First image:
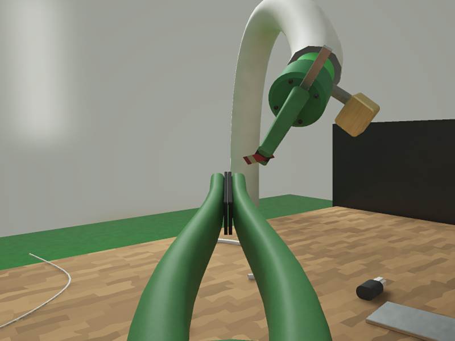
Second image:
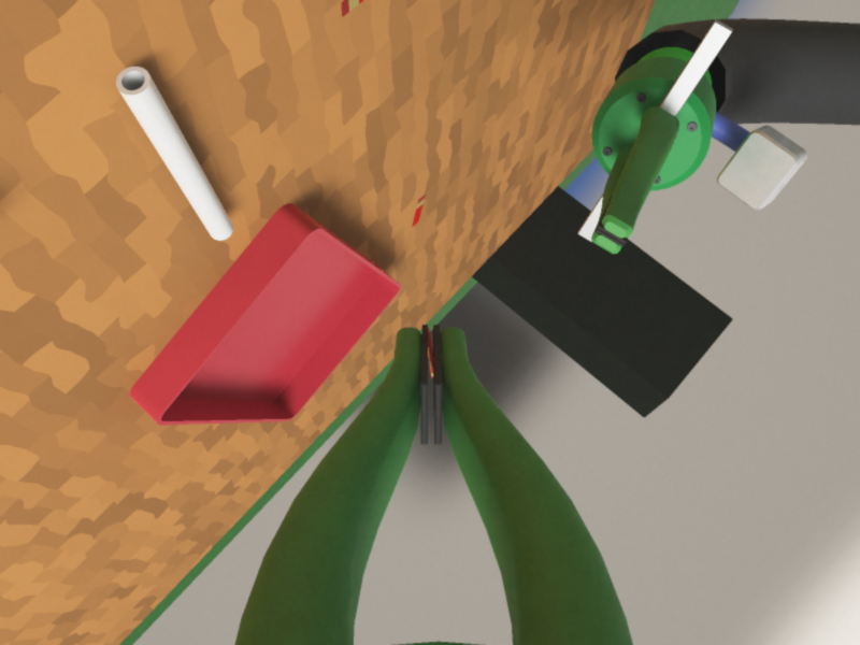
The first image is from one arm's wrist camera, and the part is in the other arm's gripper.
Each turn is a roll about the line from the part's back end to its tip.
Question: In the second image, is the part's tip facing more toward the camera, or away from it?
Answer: away
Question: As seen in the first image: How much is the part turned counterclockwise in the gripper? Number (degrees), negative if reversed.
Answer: -8
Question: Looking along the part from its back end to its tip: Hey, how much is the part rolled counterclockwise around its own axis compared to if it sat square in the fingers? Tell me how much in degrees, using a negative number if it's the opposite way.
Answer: 8
